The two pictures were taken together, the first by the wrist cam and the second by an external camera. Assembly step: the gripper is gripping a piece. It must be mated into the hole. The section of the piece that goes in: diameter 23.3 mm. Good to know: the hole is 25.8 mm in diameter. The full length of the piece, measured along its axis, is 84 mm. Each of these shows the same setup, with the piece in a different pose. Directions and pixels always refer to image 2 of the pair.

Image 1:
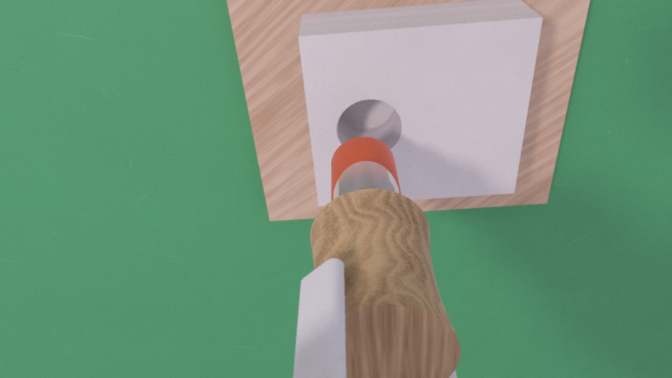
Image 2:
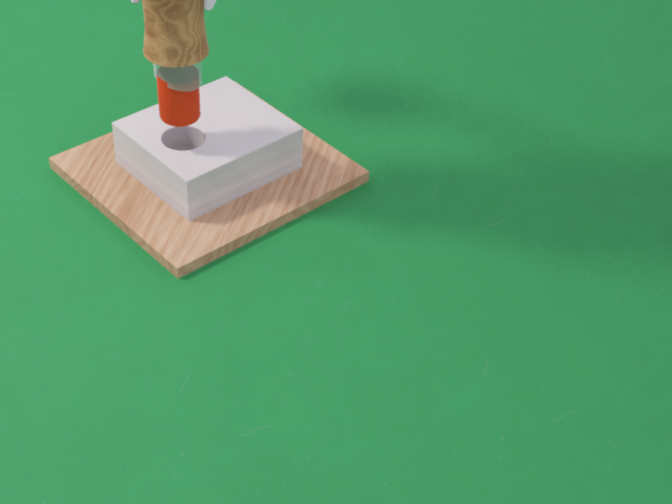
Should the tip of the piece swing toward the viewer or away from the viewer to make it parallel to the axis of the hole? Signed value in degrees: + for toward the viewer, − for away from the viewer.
0

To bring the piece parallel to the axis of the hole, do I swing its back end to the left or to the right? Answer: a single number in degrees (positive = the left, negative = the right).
0

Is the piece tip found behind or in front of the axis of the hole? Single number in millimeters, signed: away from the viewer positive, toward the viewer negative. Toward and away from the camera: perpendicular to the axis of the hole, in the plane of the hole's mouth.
-5.2
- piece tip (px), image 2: [180, 115]

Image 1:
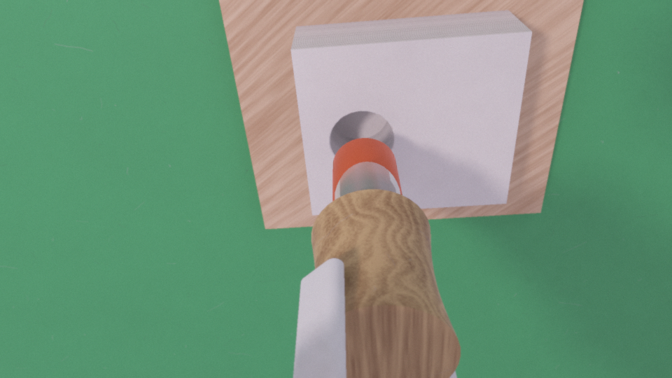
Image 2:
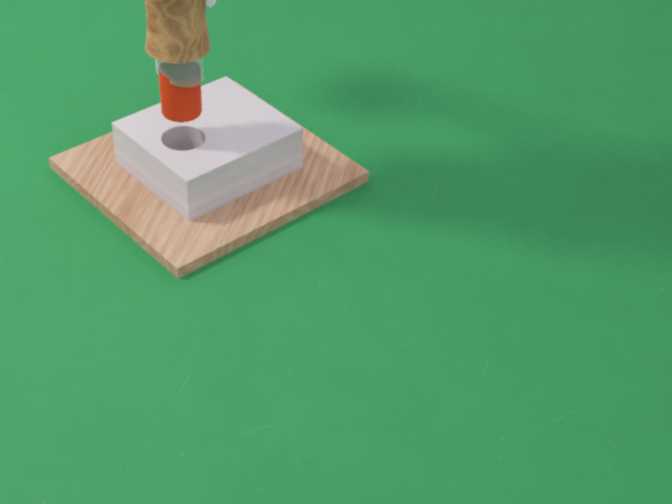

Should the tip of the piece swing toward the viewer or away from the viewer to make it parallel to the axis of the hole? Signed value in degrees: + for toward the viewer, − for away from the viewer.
0

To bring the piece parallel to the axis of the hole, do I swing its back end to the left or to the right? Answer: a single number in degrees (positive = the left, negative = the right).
0

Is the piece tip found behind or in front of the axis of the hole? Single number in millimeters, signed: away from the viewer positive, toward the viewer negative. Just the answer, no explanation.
0.0
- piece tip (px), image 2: [181, 111]

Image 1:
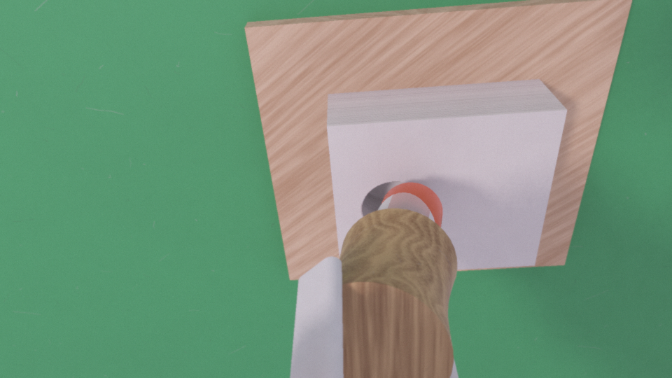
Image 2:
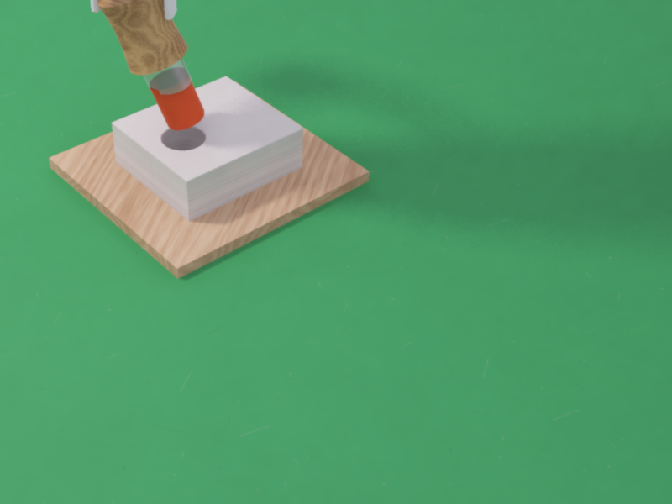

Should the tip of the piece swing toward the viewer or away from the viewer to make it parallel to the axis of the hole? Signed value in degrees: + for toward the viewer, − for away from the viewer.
-5

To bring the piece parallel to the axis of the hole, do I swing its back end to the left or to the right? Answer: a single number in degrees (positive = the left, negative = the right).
-19

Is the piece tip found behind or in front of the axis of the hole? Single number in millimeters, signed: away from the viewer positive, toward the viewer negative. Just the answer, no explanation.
+7.4
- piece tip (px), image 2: [186, 119]

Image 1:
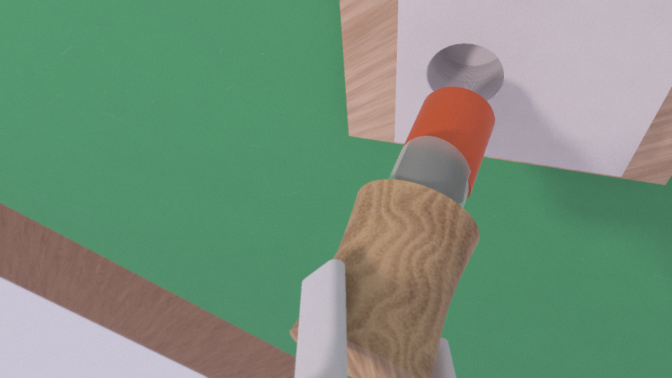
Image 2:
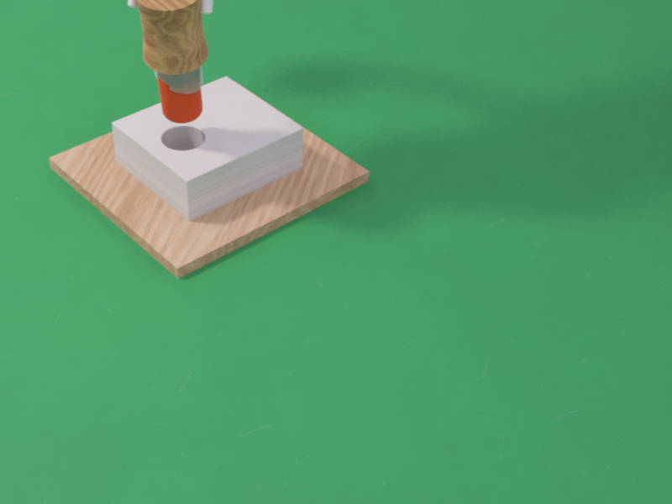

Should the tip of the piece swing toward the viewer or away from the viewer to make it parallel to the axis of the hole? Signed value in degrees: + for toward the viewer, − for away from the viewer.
+10

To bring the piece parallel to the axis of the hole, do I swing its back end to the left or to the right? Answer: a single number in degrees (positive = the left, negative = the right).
-3

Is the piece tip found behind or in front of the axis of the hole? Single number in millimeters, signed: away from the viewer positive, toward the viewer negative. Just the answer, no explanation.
+0.3
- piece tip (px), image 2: [182, 110]

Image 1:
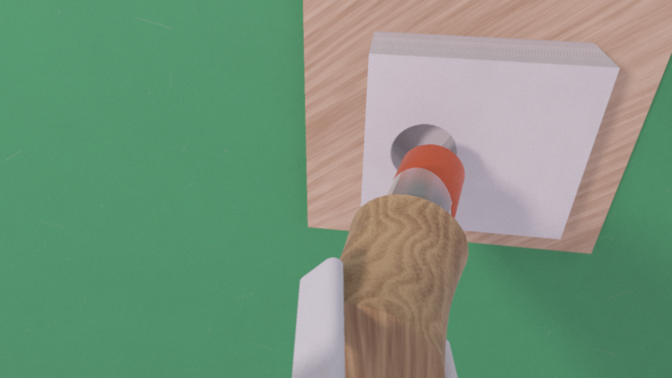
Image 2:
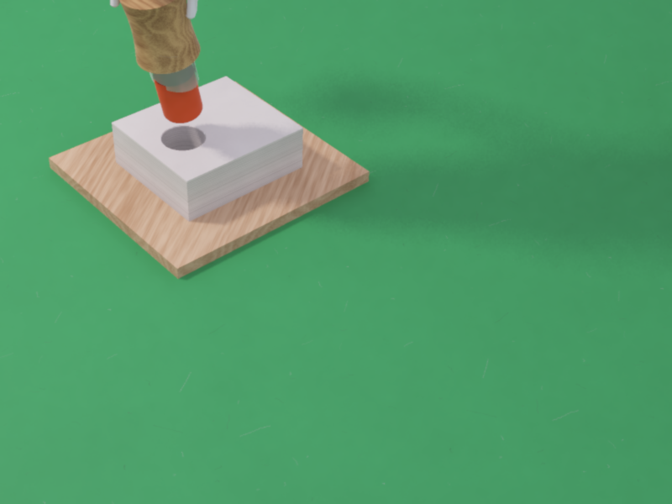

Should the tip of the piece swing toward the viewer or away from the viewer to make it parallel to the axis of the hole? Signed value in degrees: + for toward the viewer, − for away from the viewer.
+8

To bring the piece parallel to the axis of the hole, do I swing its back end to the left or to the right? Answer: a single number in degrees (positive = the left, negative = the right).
-9

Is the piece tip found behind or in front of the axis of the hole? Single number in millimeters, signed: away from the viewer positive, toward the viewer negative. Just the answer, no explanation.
+3.5
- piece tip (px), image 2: [183, 110]

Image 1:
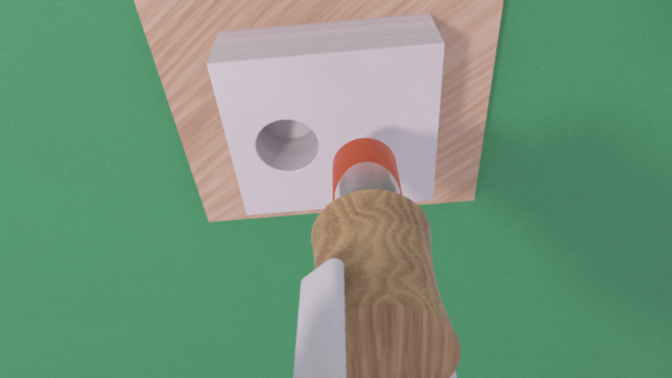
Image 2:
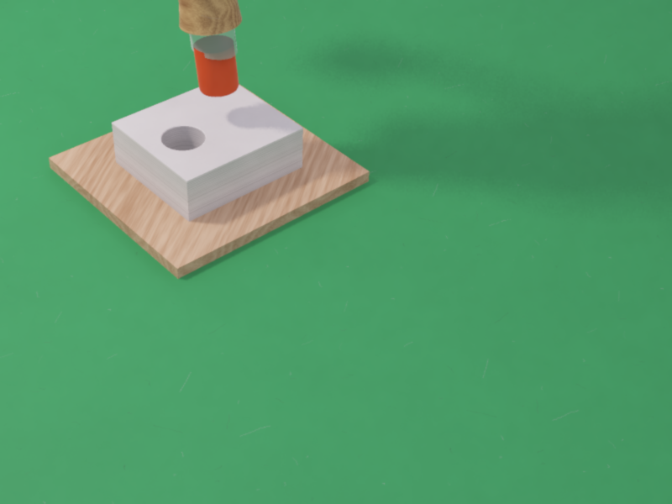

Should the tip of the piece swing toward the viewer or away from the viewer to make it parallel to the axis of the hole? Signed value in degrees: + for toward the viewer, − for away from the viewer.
-4

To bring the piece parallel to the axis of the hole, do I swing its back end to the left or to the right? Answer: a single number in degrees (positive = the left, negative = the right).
-5

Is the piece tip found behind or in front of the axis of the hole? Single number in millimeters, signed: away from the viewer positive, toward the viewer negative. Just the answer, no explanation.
+20.2
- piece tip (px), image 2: [219, 88]
